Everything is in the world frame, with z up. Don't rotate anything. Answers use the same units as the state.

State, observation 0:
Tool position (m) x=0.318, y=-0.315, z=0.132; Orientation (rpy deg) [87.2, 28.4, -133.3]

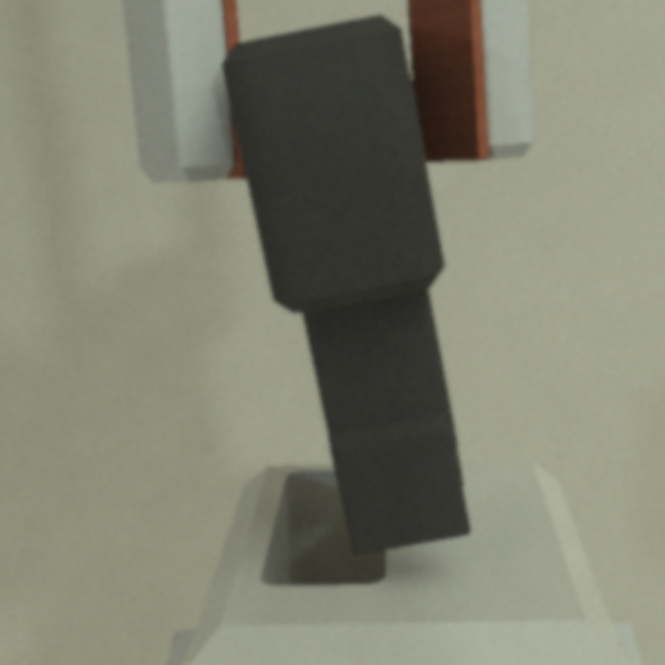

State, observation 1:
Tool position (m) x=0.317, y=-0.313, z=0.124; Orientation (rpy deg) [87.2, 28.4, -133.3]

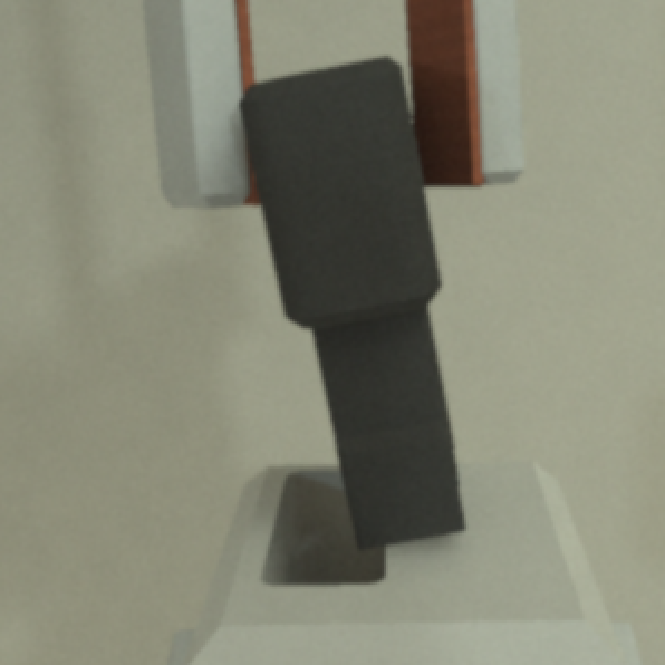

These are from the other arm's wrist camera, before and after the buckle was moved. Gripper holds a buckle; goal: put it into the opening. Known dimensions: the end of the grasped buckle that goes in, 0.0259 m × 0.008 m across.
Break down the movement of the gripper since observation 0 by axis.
x=-0.001, y=0.002, z=-0.008
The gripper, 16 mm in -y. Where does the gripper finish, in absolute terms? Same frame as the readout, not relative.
x=0.317, y=-0.329, z=0.124
